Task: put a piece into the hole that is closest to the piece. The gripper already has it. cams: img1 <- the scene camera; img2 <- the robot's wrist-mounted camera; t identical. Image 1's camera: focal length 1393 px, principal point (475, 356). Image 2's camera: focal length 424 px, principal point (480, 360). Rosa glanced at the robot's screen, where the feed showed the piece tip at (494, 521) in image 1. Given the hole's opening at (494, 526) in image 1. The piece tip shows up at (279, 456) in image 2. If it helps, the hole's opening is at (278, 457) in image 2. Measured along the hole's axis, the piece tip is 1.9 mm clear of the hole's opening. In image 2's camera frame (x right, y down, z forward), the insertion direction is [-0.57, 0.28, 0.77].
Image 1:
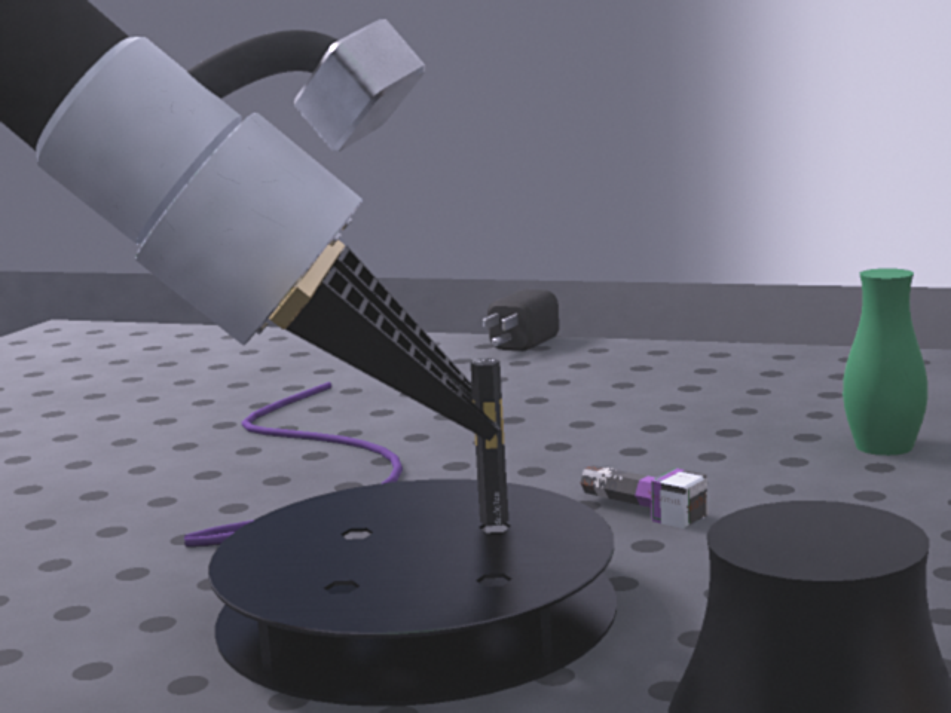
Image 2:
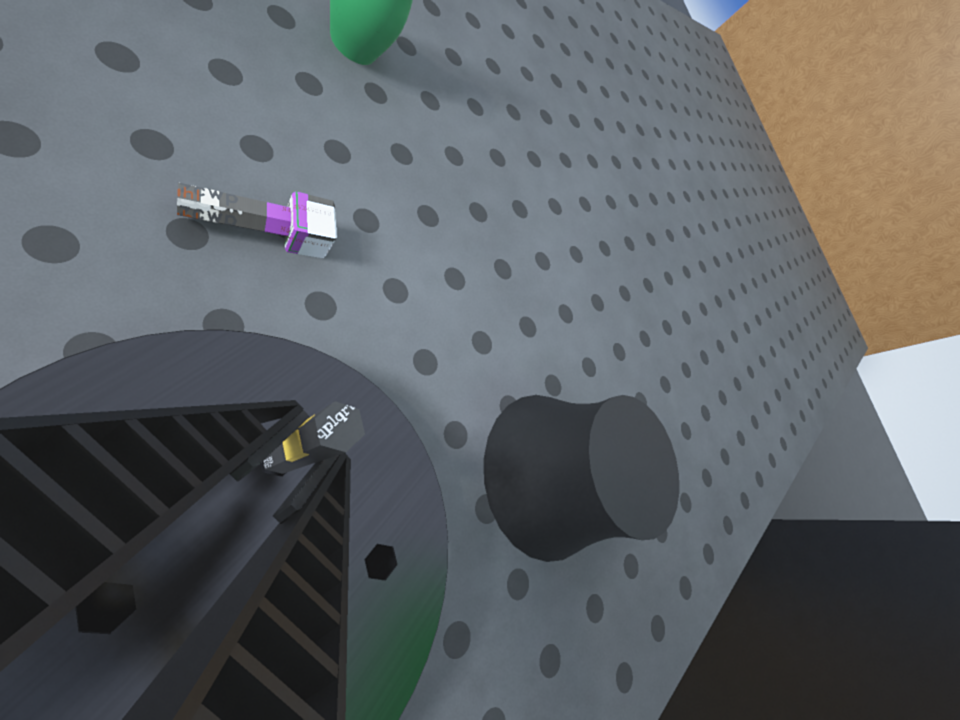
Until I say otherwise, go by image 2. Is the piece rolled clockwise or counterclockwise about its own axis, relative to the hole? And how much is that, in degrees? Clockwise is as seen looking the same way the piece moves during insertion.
0°
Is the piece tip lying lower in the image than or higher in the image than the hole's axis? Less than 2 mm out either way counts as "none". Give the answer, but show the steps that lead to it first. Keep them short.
Tip at (279, 456), hole at (278, 457)
Gap along the axis ≈ 1.9 mm
Pushed straight in, it lands at (278, 457)
Its miss has a component of 0.0 px toward the top of the picture
Scale that way ≈ 3.34 px/mm
Offset = 0.0 / 3.34 = 0.0 mm
Final answer: none
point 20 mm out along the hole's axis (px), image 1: (491, 473)
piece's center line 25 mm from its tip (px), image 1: (490, 454)
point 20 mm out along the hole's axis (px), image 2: (293, 449)
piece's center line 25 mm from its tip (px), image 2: (299, 447)
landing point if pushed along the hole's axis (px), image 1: (494, 526)
